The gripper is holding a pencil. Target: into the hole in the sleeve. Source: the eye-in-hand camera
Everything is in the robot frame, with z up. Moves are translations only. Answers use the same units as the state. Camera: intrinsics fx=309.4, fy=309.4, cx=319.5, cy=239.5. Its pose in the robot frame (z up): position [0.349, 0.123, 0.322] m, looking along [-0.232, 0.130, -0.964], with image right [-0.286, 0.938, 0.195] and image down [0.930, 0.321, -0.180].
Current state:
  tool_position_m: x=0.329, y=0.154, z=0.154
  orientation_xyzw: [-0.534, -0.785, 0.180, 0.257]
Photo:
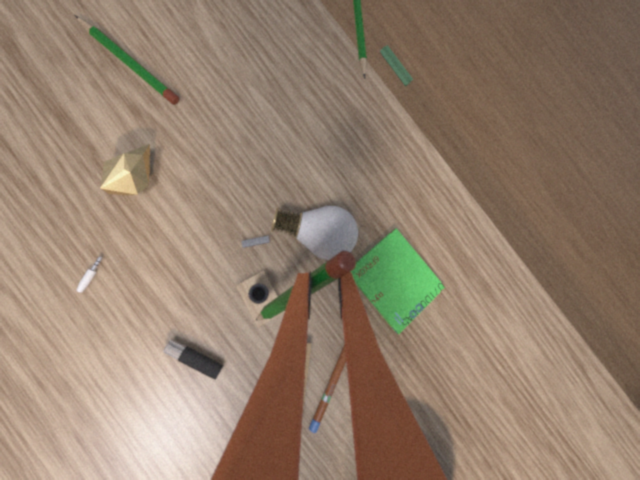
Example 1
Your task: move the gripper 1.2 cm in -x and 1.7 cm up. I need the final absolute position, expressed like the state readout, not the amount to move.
x=0.317, y=0.154, z=0.171
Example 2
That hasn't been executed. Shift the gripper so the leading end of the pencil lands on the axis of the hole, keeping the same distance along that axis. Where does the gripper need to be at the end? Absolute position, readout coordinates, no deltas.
x=0.308, y=0.149, z=0.154
